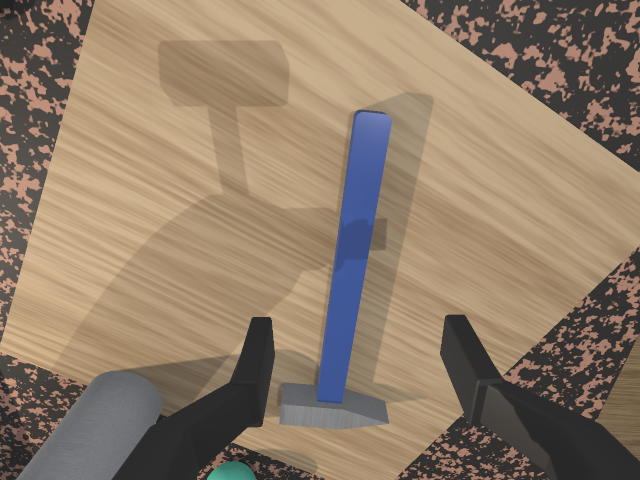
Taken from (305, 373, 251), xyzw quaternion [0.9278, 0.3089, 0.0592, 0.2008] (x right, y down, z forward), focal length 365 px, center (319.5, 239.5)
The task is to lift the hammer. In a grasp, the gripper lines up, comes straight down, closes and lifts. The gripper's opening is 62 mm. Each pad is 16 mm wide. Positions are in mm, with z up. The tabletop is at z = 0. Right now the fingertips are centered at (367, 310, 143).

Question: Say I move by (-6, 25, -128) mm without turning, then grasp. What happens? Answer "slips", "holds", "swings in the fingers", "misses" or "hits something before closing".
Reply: swings in the fingers

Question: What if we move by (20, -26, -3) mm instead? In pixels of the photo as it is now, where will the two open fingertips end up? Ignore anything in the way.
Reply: (280, 396) and (430, 394)

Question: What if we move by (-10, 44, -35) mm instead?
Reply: (323, 201) and (476, 198)

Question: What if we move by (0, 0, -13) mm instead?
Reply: (277, 315) and (432, 313)

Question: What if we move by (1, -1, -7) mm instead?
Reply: (276, 327) and (436, 325)
